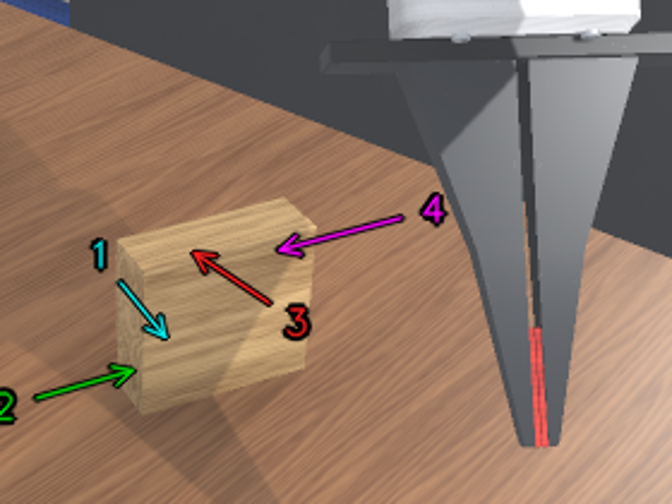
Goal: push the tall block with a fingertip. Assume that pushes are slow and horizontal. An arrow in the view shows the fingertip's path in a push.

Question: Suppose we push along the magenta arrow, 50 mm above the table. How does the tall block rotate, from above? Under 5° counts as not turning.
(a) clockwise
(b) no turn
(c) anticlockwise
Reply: b

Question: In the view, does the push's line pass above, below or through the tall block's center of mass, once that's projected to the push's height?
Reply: Through it

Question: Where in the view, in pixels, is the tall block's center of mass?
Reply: (214, 306)

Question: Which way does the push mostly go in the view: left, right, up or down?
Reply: left

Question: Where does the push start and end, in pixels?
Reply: From (401, 218) to (280, 250)
